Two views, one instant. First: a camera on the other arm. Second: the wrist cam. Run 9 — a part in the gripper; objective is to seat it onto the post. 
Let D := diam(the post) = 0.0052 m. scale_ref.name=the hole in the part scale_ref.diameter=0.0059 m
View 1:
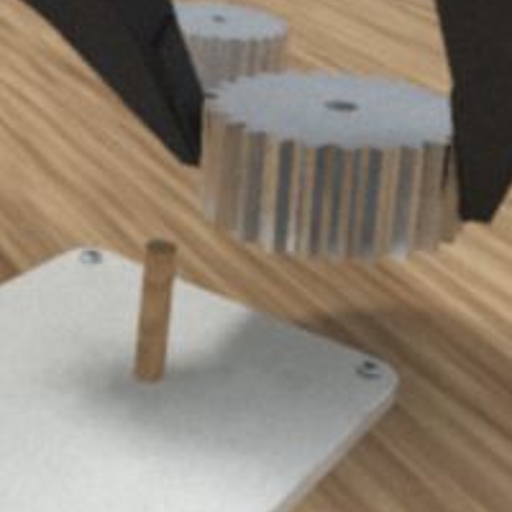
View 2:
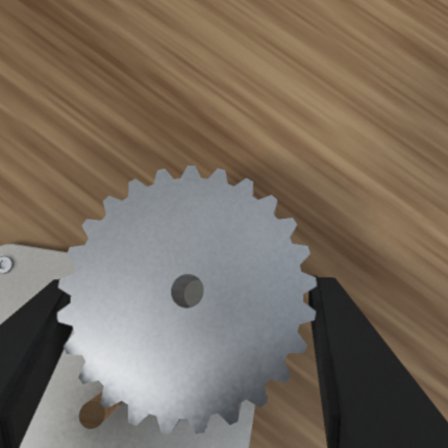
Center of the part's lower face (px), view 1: (332, 208)
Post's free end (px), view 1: (161, 246)
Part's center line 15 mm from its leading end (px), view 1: (339, 126)
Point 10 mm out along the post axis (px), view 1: (167, 189)
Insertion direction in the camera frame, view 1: [-0.13, 0.93, 0.33]
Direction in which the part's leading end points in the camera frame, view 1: [-0.07, 0.95, 0.30]
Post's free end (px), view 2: (91, 414)
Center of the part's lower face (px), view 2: (198, 294)
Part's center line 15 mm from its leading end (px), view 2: (189, 291)
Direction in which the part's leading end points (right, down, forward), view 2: [0.00, 0.30, 0.95]
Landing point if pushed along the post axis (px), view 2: (198, 294)
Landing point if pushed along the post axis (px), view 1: (329, 229)
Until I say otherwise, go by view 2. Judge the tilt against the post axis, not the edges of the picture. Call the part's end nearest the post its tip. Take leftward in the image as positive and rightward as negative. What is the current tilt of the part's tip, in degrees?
-4°
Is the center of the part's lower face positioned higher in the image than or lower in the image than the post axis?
Higher
